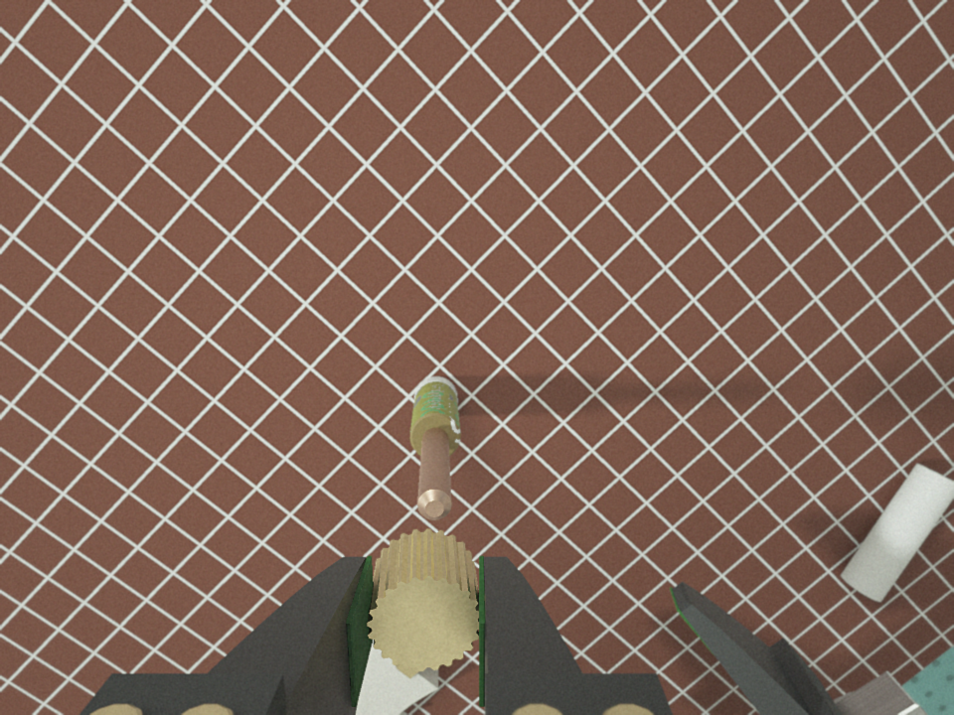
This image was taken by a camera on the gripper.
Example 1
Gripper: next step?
Tilt the held knob's tail end 2 degrees toward the viewer, pivoting on its leading end. Move the held knob 2 mm to the right and 1 mm toward the viewer. Then slide it straight on.
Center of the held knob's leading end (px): (425, 572)
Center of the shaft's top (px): (434, 508)
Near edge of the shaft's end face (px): (434, 500)
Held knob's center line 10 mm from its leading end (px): (425, 609)
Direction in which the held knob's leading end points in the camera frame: [-0.09, -0.28, 0.96]
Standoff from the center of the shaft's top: 23 mm
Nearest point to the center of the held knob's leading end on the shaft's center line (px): (433, 568)
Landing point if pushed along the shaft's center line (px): (427, 512)
